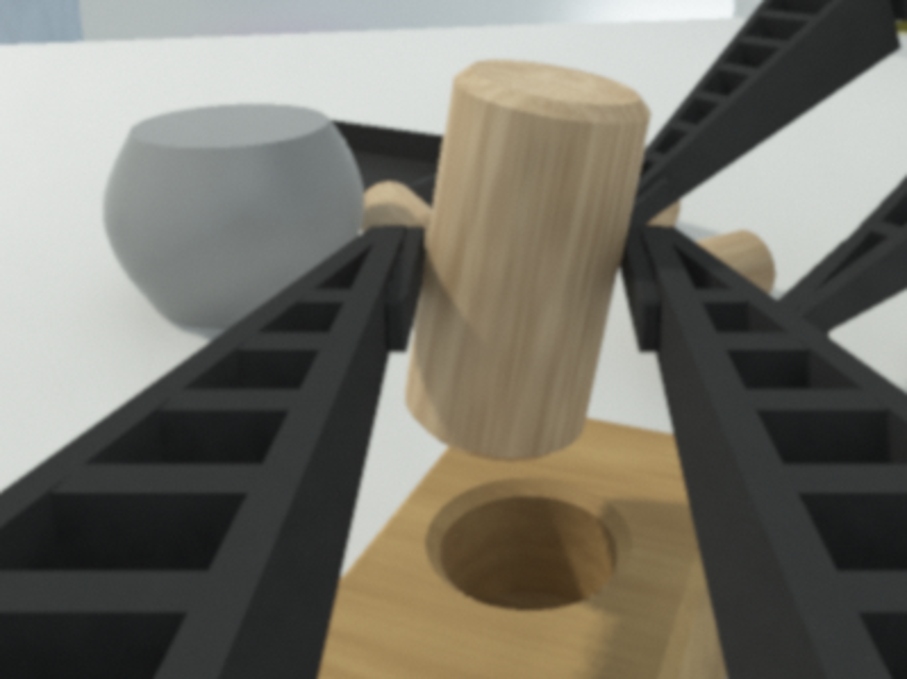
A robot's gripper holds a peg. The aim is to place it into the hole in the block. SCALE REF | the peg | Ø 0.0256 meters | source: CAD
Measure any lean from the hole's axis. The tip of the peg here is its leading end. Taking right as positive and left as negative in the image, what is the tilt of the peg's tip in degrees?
-10°

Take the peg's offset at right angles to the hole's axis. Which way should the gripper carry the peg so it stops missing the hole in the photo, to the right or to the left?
It should carry it to the right.
